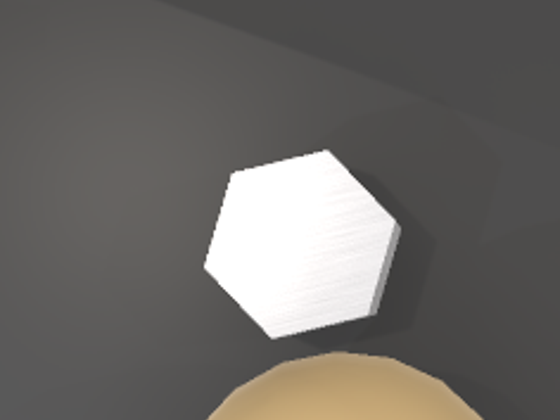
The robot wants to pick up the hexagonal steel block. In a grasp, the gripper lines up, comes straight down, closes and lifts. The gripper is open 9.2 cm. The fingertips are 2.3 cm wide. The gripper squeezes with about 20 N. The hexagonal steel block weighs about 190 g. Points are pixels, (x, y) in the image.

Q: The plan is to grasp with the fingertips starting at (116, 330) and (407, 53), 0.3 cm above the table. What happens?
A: It's held firmly, and lifts cleanly.
